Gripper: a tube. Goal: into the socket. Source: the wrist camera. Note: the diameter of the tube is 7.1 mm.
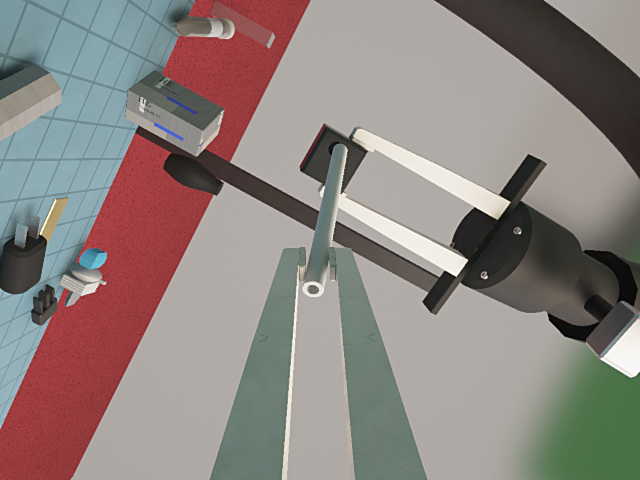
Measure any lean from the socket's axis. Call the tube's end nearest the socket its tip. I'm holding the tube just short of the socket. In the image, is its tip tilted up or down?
Up

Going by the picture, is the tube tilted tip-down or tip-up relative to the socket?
tip-up

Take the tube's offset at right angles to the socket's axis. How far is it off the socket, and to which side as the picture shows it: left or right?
1.0 mm to the right

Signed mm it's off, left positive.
-1.0 mm

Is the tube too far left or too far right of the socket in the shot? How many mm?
Right, 1.0 mm

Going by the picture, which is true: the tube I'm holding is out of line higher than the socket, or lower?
higher

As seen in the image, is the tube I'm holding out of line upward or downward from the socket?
upward

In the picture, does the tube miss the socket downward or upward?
It misses upward in the picture.

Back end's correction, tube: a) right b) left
a
